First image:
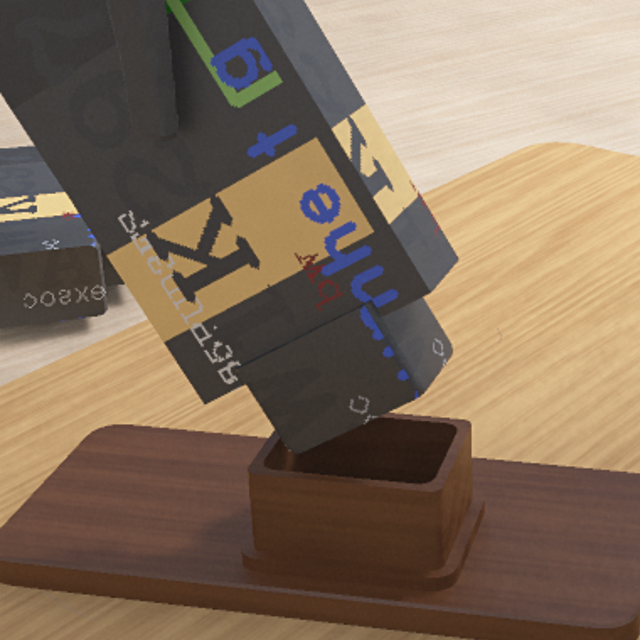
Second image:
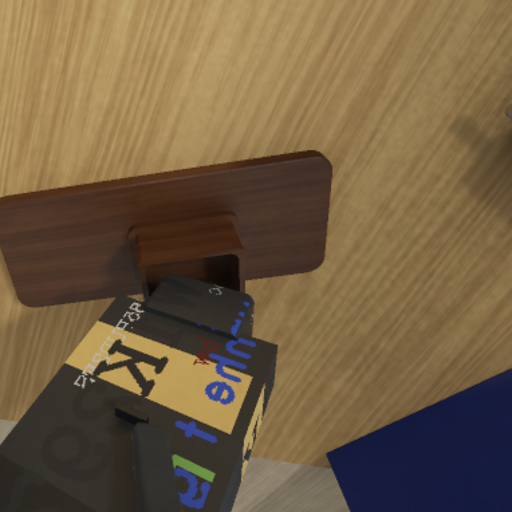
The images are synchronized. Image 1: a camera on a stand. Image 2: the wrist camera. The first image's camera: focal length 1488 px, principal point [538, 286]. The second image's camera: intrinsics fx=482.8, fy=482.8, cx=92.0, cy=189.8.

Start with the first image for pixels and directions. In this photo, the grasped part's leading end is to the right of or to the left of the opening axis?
Right
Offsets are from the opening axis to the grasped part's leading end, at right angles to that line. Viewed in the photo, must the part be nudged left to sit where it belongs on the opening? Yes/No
Yes
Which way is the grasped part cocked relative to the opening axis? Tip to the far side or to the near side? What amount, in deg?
Near side, 14 degrees
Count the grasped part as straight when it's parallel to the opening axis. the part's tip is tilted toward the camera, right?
yes
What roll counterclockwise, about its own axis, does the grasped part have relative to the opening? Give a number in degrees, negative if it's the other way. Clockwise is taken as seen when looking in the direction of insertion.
-3
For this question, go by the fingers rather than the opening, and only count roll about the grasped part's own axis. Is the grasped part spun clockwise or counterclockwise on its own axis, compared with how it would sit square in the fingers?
Counterclockwise
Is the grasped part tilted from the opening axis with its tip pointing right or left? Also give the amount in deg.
Right, 28 degrees
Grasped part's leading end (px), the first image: [375, 403]
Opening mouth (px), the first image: [362, 445]
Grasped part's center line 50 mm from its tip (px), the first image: [196, 118]
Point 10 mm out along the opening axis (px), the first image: [359, 388]
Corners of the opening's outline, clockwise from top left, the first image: [299, 409], [460, 424], [431, 485], [258, 468]
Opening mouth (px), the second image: [193, 284]
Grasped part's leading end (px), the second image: [208, 305]
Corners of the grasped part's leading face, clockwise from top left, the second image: [168, 271], [253, 295], [250, 341], [170, 314]
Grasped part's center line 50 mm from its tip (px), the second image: [124, 458]
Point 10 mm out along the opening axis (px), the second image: [199, 308]
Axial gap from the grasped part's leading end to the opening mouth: 8.3 mm
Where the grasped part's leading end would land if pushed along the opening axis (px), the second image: [202, 285]
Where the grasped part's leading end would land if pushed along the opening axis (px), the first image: [377, 450]
